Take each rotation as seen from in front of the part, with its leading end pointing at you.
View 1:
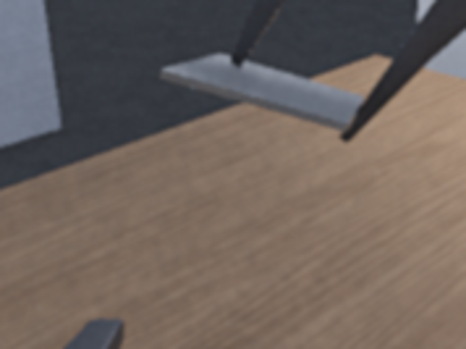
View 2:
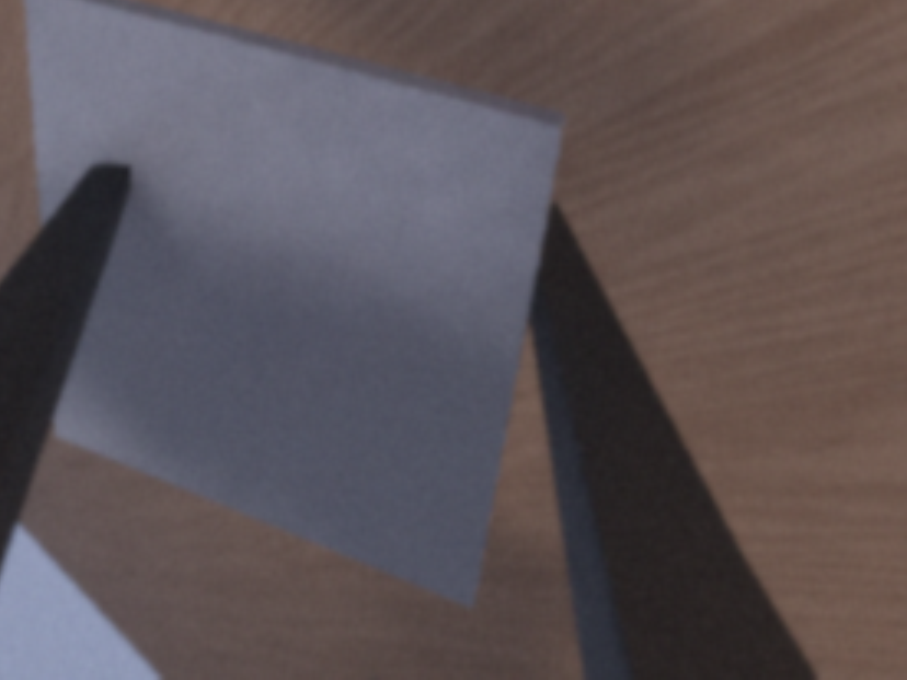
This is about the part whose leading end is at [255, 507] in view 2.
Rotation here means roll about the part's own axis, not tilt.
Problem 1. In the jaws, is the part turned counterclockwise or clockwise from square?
Counterclockwise

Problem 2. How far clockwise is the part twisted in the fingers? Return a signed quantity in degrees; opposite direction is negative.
-19
